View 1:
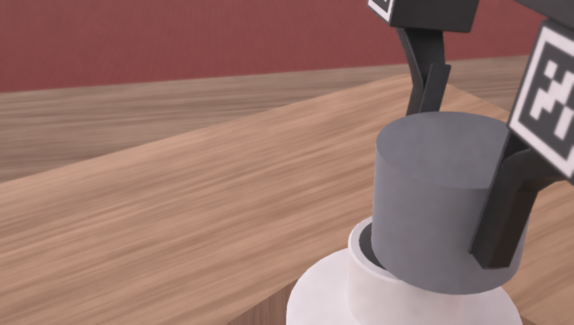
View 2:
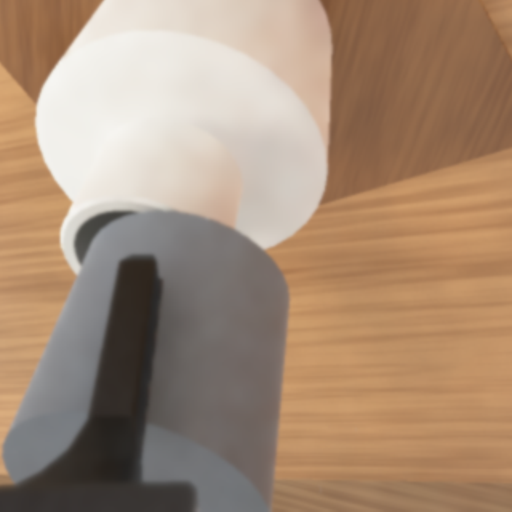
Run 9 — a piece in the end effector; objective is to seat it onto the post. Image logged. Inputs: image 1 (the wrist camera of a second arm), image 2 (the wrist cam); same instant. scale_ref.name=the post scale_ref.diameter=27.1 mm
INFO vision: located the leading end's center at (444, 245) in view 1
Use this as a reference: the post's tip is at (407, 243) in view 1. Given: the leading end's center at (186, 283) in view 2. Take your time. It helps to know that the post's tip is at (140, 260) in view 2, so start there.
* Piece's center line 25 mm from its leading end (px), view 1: (456, 148)
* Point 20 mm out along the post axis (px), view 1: (414, 168)
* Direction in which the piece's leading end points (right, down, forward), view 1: [0.03, 0.86, 0.50]
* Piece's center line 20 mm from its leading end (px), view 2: (147, 435)
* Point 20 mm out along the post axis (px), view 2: (90, 406)
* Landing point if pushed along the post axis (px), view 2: (187, 280)
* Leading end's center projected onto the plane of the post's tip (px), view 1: (443, 247)
